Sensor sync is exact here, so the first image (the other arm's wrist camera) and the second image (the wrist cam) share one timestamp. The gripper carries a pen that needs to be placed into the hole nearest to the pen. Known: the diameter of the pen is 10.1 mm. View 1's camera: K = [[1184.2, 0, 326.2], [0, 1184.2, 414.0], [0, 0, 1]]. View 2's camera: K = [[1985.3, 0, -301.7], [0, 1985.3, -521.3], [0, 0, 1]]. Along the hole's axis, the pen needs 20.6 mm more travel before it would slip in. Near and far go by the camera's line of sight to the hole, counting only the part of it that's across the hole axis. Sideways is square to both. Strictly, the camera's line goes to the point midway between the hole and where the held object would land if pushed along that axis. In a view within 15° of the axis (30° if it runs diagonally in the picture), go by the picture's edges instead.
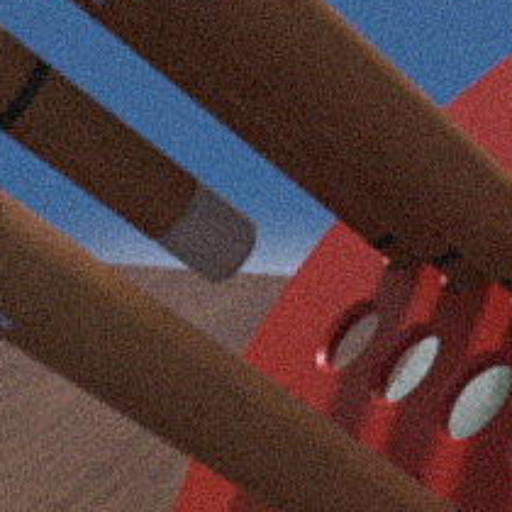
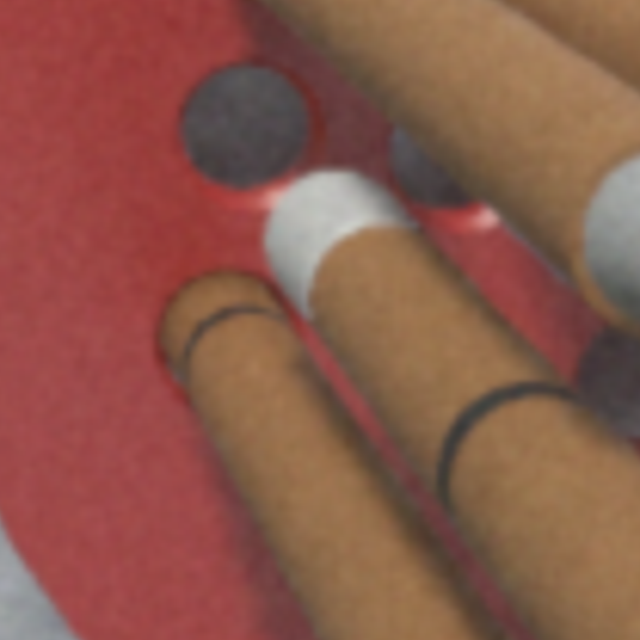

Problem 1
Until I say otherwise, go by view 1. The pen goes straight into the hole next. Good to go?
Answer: Yes. It's lined up and straight, so guide it straight in.
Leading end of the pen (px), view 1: (236, 256)
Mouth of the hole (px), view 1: (347, 335)
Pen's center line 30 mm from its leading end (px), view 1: (50, 116)
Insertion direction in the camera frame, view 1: [0.72, 0.50, 0.48]
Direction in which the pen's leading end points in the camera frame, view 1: [0.72, 0.50, 0.48]
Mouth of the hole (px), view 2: (250, 135)
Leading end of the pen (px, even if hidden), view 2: (331, 236)
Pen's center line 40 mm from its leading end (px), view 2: (581, 535)
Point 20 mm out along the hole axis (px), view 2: (328, 227)
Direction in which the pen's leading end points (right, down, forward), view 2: [0.00, 0.00, 1.00]
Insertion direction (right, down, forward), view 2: [0.00, 0.00, 1.00]
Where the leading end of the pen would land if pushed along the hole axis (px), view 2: (251, 140)
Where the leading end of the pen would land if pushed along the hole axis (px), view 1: (345, 338)

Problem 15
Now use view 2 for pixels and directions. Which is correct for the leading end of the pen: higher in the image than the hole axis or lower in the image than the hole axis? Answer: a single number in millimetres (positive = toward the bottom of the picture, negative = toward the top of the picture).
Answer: 0

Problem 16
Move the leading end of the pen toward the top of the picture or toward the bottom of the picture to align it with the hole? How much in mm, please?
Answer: 0 mm
